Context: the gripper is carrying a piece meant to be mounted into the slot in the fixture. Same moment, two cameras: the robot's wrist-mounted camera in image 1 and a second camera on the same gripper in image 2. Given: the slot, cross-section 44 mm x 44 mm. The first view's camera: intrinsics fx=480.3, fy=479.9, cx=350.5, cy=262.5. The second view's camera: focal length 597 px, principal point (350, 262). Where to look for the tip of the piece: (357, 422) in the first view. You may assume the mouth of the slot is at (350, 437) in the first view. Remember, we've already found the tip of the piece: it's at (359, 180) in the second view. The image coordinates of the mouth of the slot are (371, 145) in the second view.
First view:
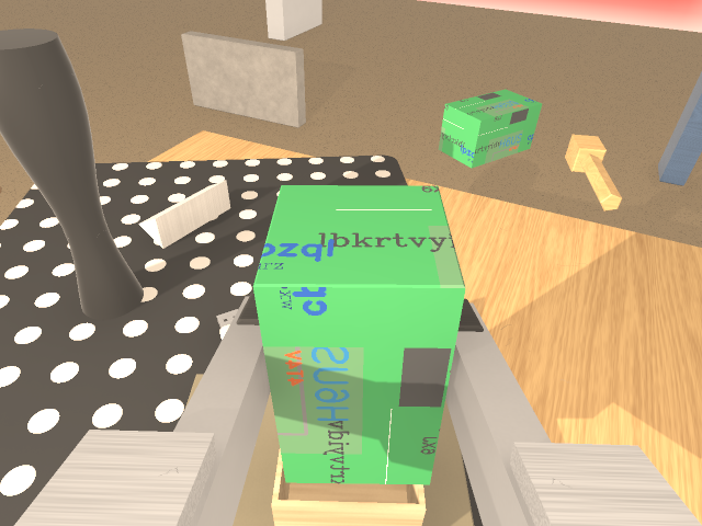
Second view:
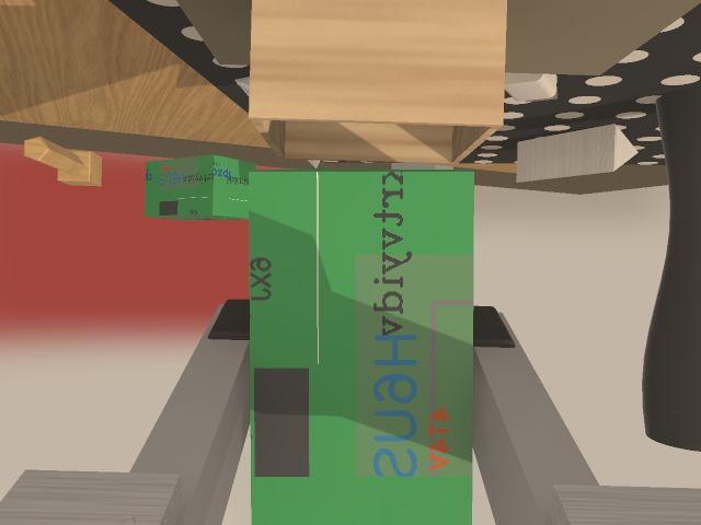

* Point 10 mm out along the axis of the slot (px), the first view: (350, 420)
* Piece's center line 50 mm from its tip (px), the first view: (358, 313)
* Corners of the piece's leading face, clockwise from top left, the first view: (301, 372), (415, 373), (428, 484), (287, 482)
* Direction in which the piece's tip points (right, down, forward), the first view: [0.00, 0.80, 0.60]
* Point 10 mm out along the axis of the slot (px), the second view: (370, 189)
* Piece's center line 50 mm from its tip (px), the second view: (359, 397)
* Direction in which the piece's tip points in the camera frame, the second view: [0.00, -1.00, -0.04]
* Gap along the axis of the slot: 8 mm
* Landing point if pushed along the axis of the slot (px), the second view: (360, 145)
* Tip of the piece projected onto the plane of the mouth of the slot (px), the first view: (357, 435)

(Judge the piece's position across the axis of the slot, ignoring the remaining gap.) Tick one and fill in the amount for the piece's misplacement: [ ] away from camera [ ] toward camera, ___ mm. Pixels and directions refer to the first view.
Away from camera, 1 mm

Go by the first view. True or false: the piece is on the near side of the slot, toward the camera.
False

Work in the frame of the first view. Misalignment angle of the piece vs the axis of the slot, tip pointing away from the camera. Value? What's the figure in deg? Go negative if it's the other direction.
-1

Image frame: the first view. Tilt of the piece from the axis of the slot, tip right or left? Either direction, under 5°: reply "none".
none

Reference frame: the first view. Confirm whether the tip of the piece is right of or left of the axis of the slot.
Right

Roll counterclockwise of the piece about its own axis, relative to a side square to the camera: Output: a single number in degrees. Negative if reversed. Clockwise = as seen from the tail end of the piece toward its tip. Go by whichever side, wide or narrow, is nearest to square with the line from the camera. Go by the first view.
0

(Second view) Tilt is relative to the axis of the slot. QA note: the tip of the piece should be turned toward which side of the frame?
Right

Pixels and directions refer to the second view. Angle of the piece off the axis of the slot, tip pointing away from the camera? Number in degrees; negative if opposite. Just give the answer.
-1

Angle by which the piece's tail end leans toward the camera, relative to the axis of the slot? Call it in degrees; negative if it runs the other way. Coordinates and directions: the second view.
-1
